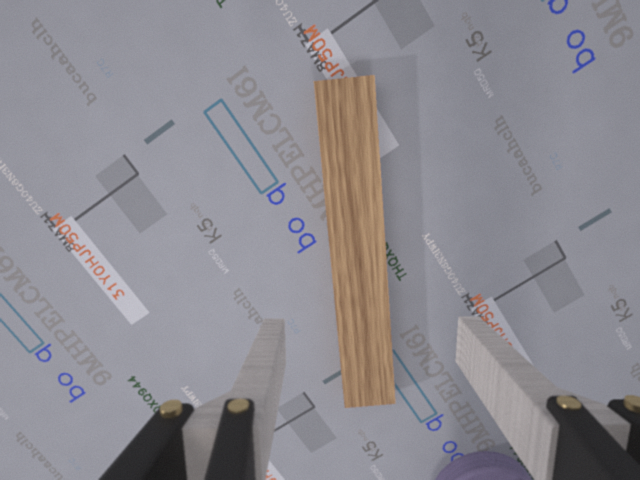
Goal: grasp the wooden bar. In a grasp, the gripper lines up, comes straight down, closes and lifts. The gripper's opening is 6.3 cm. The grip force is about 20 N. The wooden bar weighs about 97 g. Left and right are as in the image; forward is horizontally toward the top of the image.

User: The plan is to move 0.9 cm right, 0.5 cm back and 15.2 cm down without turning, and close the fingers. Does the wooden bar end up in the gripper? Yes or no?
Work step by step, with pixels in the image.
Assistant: Open fingertips: (315, 254) and (399, 253)
Their height above the table: 0.6 cm
Way in: clear.
The fingers overlap it by 1.0 cm from their tips.
Width at the pads: 4.1 cm
Once gripped, the pads press on it about 5° from head-on.
Weight: about 97 g
Center of mass: (357, 254), 0.0 cm horizontally from the middle of where it's gripped
The pads can hold that.
Answer: Yes

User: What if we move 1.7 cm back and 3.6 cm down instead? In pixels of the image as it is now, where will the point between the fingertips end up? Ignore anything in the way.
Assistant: (361, 338)

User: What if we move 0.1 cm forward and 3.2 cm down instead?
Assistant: (362, 306)

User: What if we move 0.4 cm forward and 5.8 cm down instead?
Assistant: (357, 281)

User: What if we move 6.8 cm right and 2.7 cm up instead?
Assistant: (611, 383)

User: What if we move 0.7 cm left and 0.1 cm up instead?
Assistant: (352, 341)

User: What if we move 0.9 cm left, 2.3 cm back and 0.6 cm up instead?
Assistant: (346, 405)

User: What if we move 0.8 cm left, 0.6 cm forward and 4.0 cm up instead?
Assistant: (360, 389)

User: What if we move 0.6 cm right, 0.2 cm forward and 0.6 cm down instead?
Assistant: (385, 328)
